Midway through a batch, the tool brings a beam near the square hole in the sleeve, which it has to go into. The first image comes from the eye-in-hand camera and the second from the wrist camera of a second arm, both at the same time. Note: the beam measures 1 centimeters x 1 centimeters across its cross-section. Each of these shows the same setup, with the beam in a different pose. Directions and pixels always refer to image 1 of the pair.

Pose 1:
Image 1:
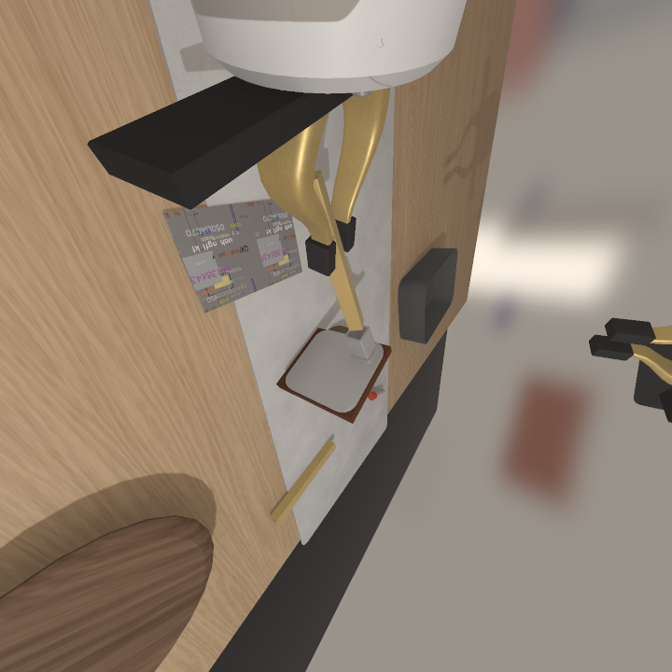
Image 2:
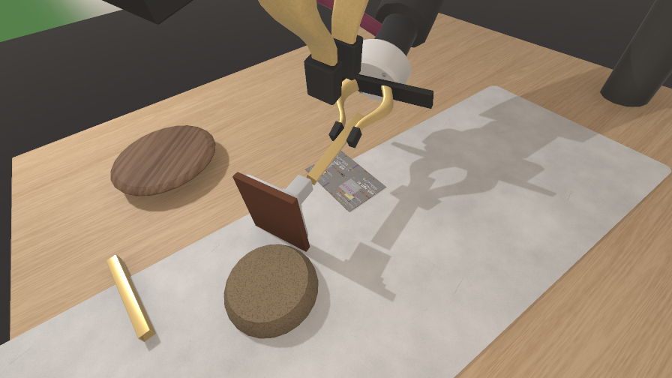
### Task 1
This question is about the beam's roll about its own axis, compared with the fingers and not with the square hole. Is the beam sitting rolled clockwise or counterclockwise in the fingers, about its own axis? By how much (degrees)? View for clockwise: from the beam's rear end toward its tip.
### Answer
24° counterclockwise

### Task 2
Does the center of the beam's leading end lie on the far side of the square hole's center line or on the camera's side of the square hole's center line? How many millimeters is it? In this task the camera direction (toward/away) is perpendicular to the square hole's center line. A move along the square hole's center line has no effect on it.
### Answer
2 mm to the far side
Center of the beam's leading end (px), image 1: (356, 325)
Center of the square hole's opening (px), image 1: (356, 332)

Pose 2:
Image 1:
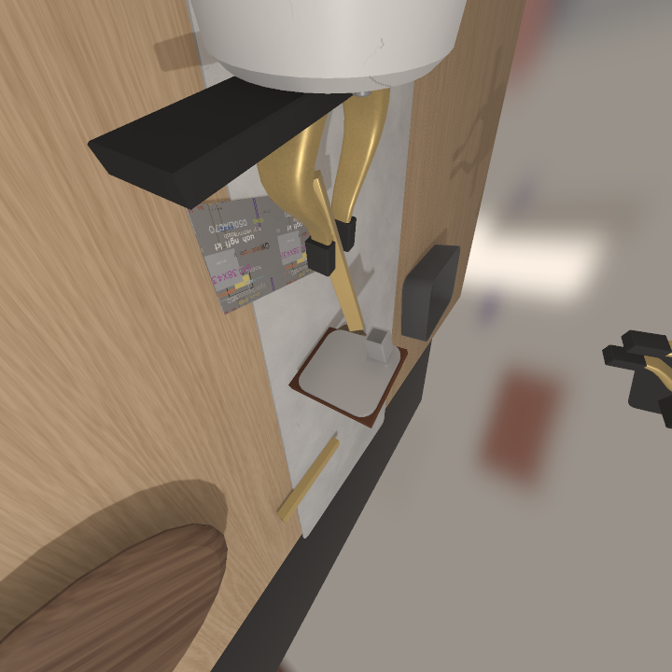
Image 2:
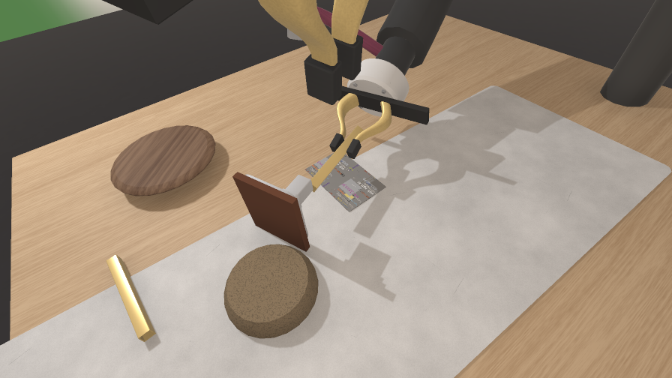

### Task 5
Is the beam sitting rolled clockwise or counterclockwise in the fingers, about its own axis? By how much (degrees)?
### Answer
29° counterclockwise

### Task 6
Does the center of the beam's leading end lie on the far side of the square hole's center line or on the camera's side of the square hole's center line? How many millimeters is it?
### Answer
8 mm to the far side
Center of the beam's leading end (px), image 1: (356, 325)
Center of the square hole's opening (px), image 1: (376, 335)

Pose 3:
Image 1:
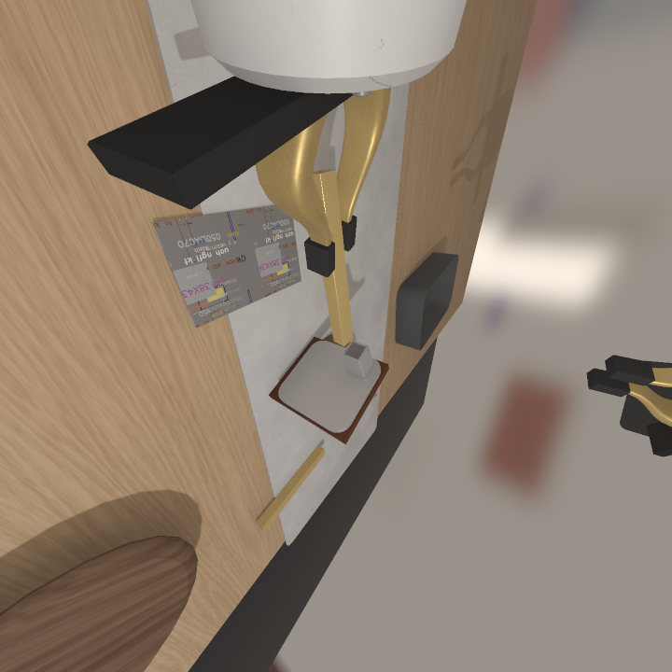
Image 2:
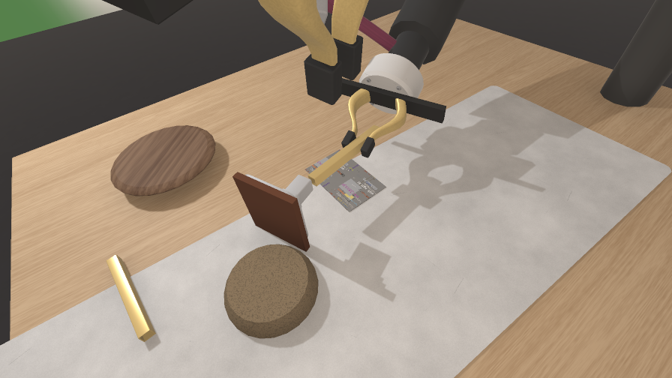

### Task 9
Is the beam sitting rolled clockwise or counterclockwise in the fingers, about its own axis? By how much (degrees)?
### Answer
11° clockwise

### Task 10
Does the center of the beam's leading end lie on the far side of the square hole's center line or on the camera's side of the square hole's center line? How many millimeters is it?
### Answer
5 mm to the far side
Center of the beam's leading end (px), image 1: (343, 339)
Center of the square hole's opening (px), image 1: (355, 350)

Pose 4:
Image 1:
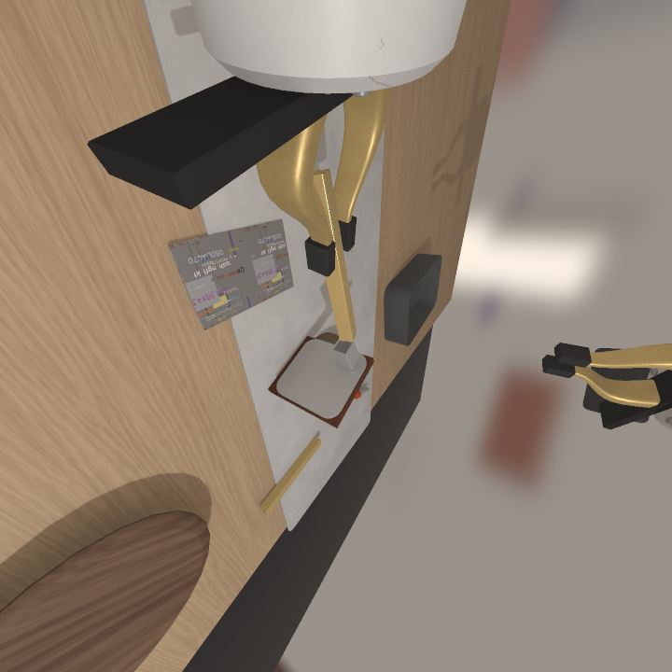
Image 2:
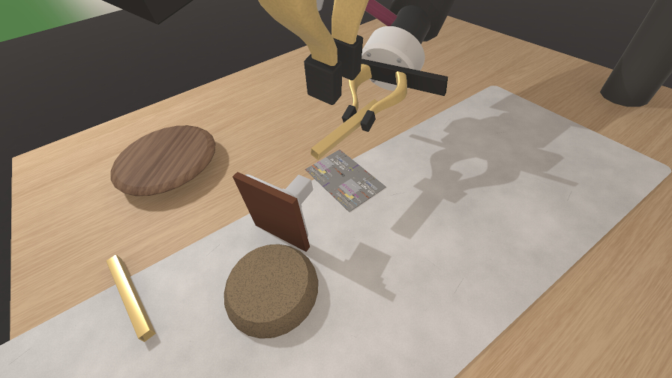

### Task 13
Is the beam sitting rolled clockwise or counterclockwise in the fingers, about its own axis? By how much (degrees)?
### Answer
16° counterclockwise

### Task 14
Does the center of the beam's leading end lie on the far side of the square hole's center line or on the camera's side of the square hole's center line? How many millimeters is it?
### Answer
13 mm to the camera's side
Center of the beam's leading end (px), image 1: (348, 336)
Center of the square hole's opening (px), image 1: (342, 346)

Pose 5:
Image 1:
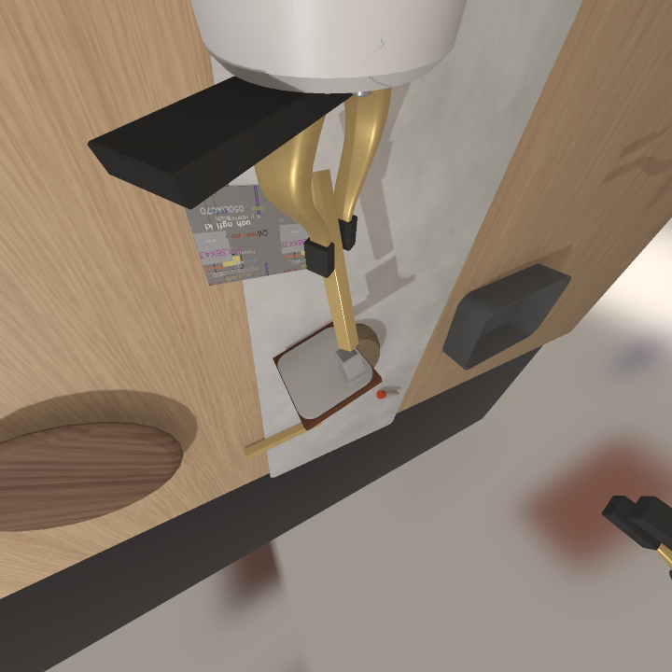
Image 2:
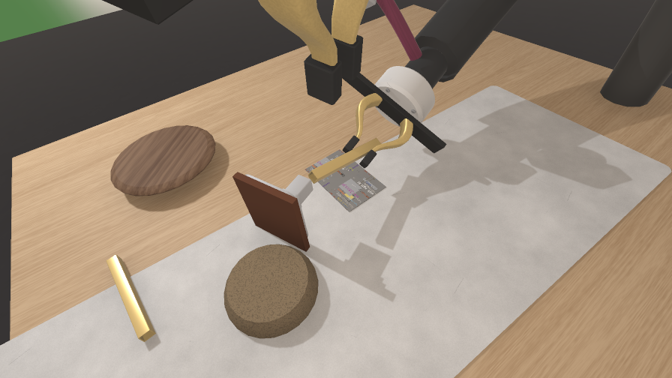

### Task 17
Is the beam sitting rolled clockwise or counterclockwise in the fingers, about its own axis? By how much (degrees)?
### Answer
1° counterclockwise
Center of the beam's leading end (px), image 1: (348, 345)
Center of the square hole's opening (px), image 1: (346, 352)
